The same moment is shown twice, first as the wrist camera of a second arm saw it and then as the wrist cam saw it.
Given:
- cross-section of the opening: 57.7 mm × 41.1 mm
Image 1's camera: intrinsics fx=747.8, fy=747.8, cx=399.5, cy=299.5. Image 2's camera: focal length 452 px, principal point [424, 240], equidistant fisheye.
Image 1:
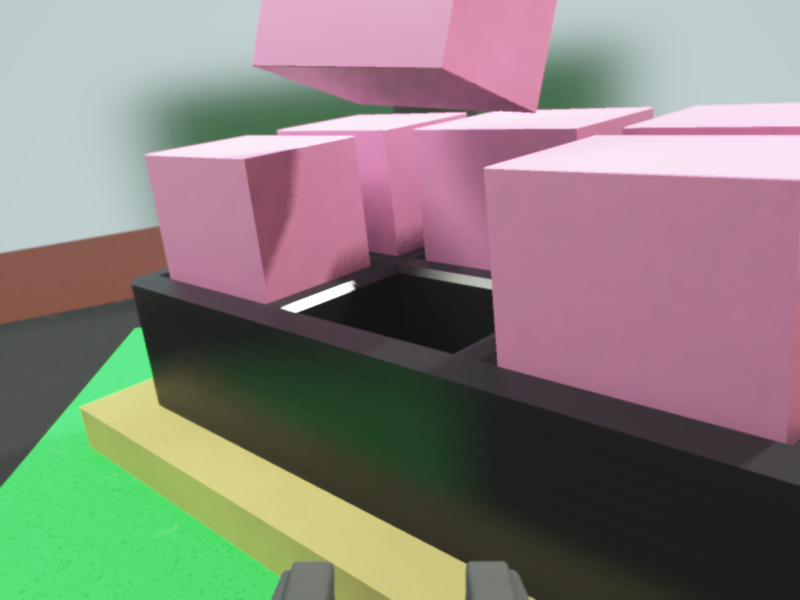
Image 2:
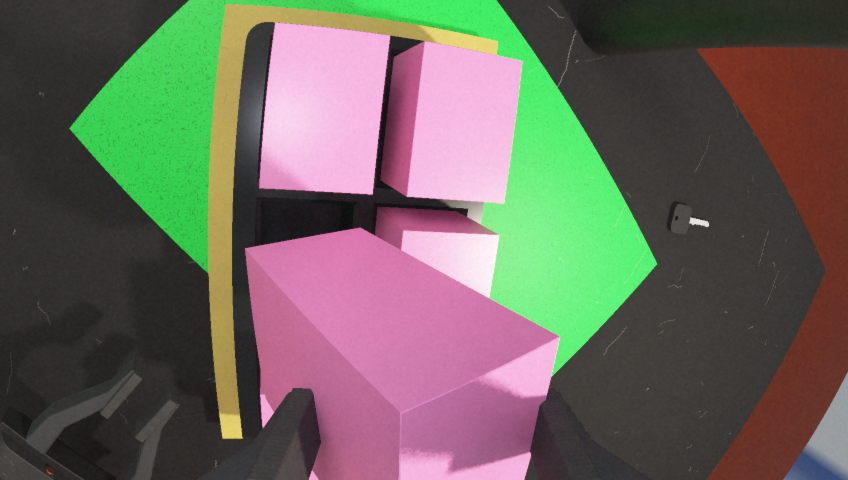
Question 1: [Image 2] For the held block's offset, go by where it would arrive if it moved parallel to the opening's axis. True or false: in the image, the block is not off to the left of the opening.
False

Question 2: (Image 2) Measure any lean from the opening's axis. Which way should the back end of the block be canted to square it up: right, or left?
It should be canted left.

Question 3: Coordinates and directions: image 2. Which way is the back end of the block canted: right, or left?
It's canted right.

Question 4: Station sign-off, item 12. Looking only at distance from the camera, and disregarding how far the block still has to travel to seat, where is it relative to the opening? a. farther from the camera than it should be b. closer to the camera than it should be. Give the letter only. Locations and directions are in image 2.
b

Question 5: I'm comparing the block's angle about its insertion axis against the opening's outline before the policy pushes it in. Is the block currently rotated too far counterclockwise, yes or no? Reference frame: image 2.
Yes.

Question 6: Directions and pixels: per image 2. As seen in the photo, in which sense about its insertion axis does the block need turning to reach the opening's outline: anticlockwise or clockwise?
clockwise

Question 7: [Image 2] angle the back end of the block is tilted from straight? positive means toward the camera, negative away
-6°
